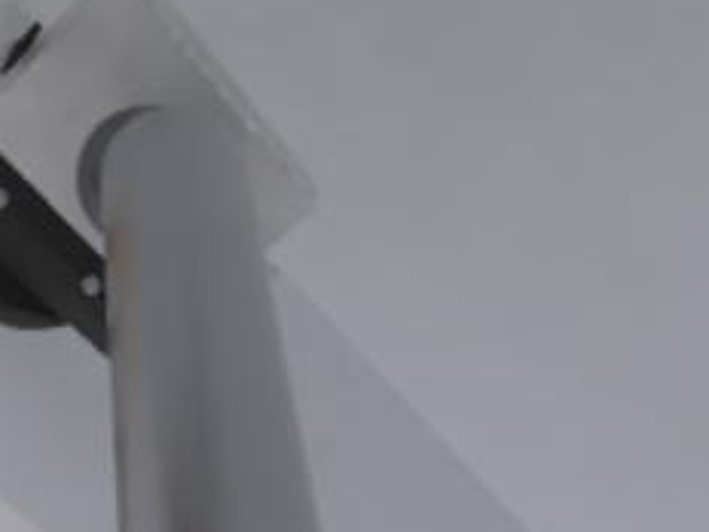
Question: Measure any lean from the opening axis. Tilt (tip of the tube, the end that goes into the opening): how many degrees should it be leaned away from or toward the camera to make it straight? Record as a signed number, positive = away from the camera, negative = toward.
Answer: 12°
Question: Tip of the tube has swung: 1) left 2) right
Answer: 1
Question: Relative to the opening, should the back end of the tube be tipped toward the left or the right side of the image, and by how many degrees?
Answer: Toward the left side, 3 degrees
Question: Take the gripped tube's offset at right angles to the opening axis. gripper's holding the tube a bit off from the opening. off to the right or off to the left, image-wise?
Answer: to the right
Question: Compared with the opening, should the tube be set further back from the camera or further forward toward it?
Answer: Further back
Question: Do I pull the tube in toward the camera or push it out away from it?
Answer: Push it out away from the camera, 4.7 mm.
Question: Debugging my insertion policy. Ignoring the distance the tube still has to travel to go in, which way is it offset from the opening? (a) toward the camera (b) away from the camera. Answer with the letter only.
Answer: a
